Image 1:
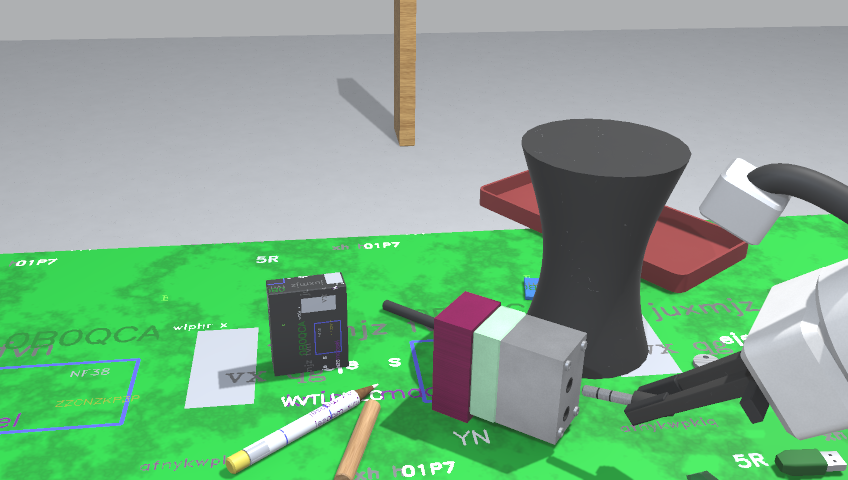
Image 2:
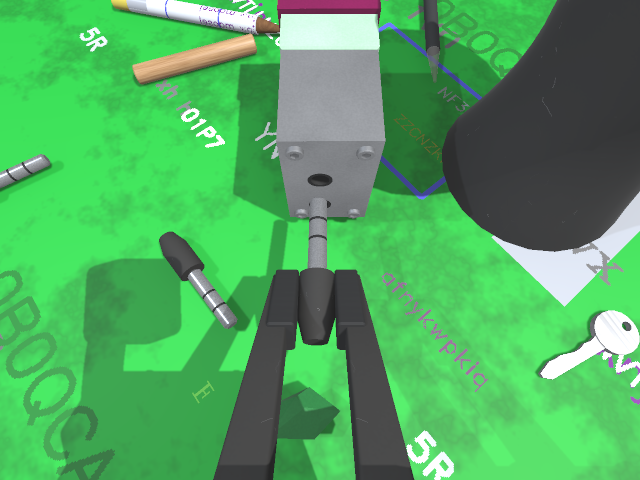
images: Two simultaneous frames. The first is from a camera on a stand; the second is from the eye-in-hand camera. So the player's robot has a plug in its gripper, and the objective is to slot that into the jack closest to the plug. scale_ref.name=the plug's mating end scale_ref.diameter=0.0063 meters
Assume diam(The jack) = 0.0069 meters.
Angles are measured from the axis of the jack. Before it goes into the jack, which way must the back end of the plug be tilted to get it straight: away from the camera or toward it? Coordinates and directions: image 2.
The back end must be tilted 9° away from the camera.
